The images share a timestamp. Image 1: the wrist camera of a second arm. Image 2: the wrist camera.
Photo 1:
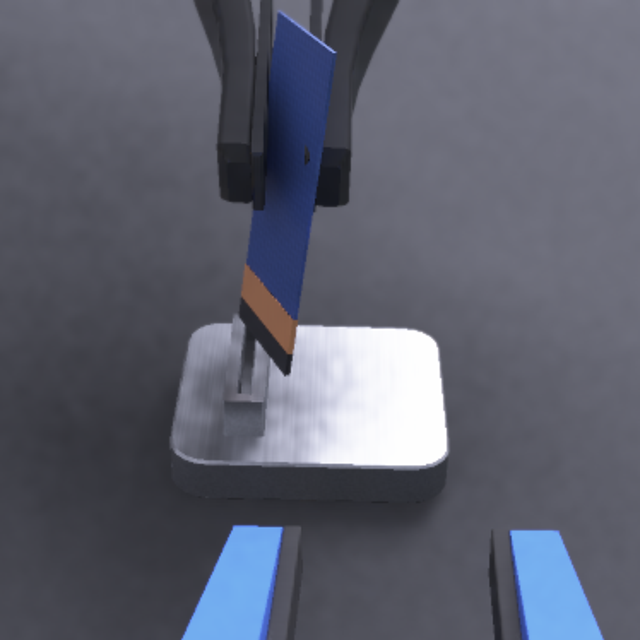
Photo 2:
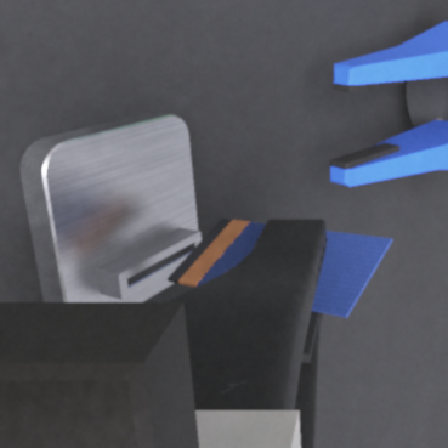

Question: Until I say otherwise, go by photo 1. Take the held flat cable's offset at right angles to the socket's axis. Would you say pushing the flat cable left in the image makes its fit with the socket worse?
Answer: No

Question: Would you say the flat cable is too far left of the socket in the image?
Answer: No

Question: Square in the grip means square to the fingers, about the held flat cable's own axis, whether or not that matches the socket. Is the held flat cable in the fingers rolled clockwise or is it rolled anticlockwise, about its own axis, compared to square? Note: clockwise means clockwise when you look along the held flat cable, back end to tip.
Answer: anticlockwise

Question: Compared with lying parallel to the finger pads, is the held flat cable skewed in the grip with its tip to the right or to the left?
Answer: left

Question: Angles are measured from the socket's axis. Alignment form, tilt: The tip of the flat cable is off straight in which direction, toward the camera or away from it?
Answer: The tip is off straight by 6° toward the camera.

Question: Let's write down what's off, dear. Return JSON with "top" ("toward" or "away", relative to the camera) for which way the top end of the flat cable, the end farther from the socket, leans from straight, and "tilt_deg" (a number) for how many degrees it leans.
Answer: {"top": "away", "tilt_deg": 6}

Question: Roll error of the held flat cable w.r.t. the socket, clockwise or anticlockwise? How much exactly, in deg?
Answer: anticlockwise, 23°

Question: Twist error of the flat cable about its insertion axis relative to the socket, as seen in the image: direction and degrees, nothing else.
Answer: counterclockwise 23°

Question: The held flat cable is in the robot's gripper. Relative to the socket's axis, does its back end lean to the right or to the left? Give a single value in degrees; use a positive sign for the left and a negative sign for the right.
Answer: -7

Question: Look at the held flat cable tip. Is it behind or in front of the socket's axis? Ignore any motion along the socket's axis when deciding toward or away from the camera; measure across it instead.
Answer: in front

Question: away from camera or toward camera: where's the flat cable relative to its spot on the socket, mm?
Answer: toward camera, 5.6 mm
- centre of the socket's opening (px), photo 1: [248, 355]
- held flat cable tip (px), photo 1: [263, 345]
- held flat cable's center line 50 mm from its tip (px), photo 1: [304, 47]
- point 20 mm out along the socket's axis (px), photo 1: [247, 253]
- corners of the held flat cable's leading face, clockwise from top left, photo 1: [238, 316], [243, 316], [290, 375], [284, 376]
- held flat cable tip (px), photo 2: [196, 248]
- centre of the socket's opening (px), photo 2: [164, 263]
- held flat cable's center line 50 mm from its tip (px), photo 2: [361, 274]
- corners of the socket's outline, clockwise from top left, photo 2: [128, 279], [195, 242], [195, 249], [129, 286]
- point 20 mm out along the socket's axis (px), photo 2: [229, 278]
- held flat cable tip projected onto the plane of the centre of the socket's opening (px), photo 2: [178, 244]
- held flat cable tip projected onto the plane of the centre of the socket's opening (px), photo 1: [263, 373]

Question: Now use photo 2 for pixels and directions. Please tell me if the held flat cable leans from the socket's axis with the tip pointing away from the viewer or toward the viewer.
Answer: away
